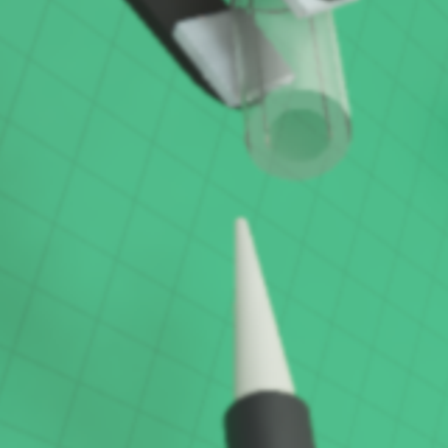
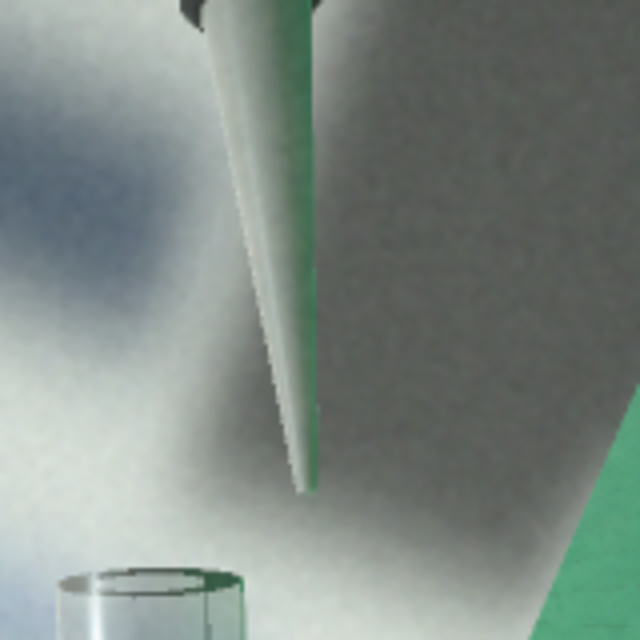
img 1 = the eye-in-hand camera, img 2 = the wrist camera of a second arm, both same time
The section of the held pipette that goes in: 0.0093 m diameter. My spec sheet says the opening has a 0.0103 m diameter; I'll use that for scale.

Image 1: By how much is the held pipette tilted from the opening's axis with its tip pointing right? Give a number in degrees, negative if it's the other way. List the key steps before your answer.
Tip at (240,222)
30 mm back along its center line: (259,361)
If it were straight, that would be at (256,373)
The difference has a component of 4.9 px right
At about 6.68 px/mm, that's 4.9 / 6.68 = 0.7 mm
Its tail end leans asin(0.7 / 30) = 1° that way, so its tip points left
=> -1
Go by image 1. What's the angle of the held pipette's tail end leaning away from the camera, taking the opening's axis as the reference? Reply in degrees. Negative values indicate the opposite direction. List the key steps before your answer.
Tip at (240,222)
30 mm back along its center line: (259,361)
If it were straight, that would be at (256,373)
The difference has a component of 10.9 px closer to the camera
At about 4.13 px/mm, that's 10.9 / 4.13 = 2.6 mm
Its tail end leans asin(2.6 / 30) = 5° that way, so its tip points farther from the camera
=> -5
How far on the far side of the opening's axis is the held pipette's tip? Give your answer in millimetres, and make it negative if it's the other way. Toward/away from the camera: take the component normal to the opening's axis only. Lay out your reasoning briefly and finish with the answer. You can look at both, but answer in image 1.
Image 1: tip at (240,222), opening at (298,137)
Image 2: tip at (307,492), opening at (150,583)
Let g be the gap along the axis, d the offset away from image 1's camera, and s the offset to the right in image 1
s ≈ -11.0 mm
In image 1 it looks 11.2 mm out along the axis: 0.65 g + 0.75 d + 0.04 s = 11.2
In image 2 it looks 7.4 mm out along the axis: 0.99 g - 0.09 d - 0.12 s = 7.4
Solving: g = 7.0 mm, d = 9.5 mm
=> +9.5
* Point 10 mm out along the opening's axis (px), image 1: (305,184)
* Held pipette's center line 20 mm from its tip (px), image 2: (282,254)
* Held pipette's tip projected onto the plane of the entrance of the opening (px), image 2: (309,573)
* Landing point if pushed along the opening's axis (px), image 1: (237,191)
